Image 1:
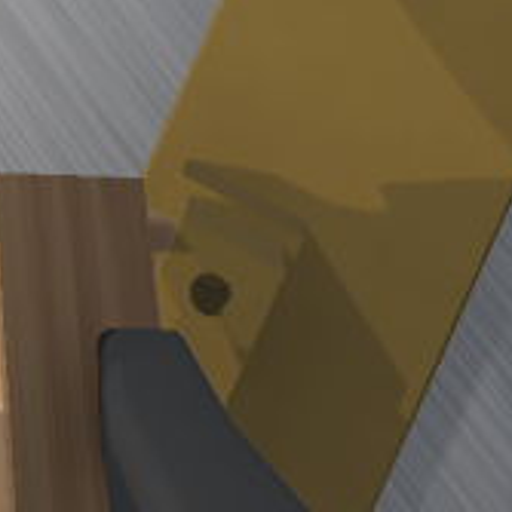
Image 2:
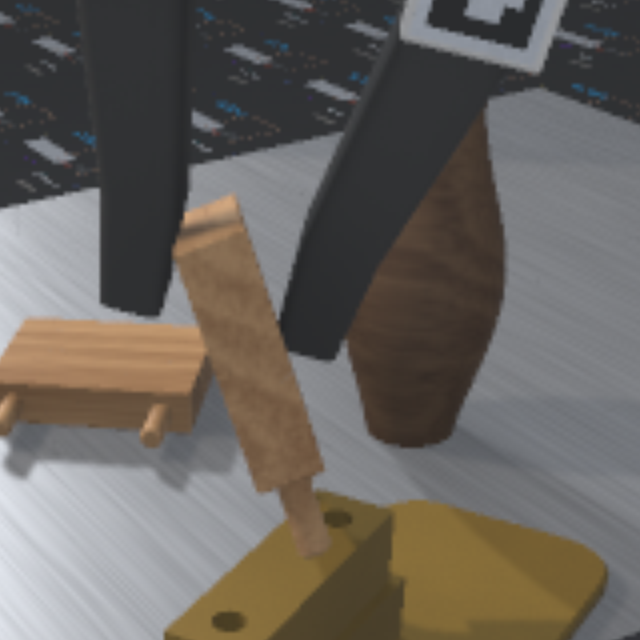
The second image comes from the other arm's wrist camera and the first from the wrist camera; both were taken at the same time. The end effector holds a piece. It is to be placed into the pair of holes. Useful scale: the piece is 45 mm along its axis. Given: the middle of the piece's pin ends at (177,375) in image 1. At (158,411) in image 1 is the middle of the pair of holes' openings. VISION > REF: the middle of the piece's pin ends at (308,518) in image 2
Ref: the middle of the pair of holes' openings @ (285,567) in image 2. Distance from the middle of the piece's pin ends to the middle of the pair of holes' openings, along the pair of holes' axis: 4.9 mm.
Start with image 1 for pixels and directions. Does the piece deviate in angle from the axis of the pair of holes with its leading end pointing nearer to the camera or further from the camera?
further
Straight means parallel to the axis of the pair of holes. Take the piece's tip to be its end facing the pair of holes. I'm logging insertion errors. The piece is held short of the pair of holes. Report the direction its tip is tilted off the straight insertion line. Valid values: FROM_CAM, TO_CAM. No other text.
FROM_CAM
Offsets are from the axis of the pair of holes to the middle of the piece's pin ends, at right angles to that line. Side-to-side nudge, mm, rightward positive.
-1.3 mm
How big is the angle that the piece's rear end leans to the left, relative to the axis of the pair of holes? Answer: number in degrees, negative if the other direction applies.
+23
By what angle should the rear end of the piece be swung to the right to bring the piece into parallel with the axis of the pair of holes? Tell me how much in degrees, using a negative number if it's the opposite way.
+23
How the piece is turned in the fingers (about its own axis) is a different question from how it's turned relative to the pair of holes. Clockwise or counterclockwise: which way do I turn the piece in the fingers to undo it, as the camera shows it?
clockwise
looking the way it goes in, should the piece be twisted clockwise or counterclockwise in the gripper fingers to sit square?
clockwise
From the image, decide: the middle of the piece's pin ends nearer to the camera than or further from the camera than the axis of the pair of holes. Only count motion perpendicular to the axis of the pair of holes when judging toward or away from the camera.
nearer
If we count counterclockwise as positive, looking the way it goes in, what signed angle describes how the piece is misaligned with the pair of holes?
35°
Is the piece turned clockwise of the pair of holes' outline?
No.
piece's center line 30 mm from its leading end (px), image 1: (50,408)
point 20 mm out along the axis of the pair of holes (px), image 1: (141,487)
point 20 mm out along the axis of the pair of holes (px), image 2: (288,448)
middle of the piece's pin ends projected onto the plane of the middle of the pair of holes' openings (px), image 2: (307,545)
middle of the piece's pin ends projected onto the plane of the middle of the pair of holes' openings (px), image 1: (179,360)
